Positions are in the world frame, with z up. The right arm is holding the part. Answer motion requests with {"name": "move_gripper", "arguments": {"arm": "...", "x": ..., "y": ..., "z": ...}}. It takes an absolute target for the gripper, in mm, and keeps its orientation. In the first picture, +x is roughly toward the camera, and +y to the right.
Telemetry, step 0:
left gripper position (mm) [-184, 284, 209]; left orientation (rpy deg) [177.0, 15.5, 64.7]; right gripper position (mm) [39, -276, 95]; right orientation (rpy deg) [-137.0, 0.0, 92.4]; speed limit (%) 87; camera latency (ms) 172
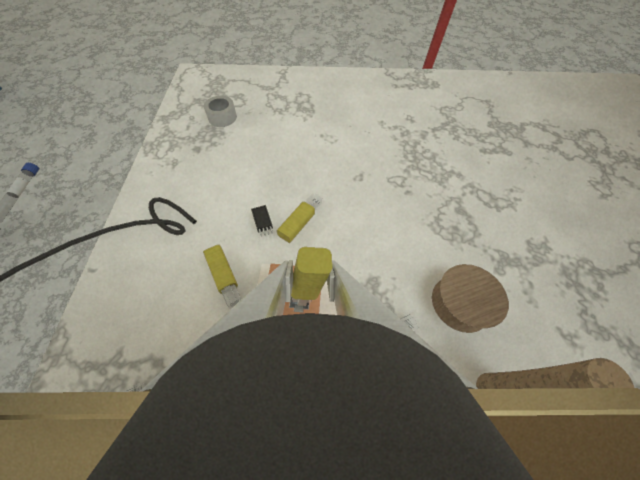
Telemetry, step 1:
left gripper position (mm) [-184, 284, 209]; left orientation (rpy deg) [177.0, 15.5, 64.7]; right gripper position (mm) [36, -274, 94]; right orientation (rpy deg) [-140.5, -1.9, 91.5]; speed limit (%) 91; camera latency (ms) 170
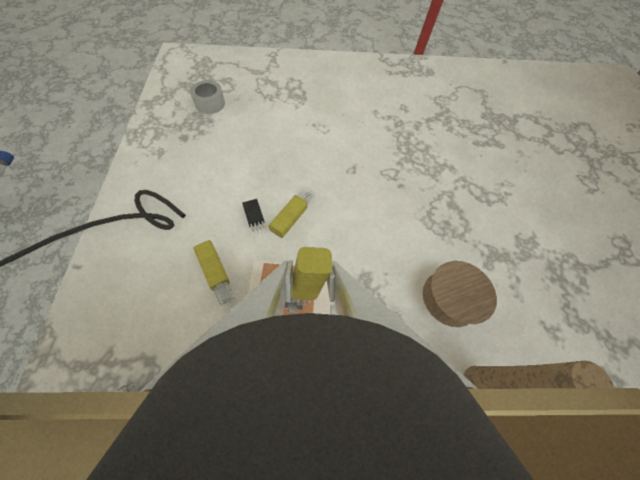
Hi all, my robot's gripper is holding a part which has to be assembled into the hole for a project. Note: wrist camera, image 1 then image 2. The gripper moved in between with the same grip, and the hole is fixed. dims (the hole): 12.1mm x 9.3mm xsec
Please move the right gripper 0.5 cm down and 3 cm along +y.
{"name": "move_gripper", "arguments": {"arm": "right", "x": 36, "y": -244, "z": 89}}

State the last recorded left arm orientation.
[177.0, 15.5, 64.7]
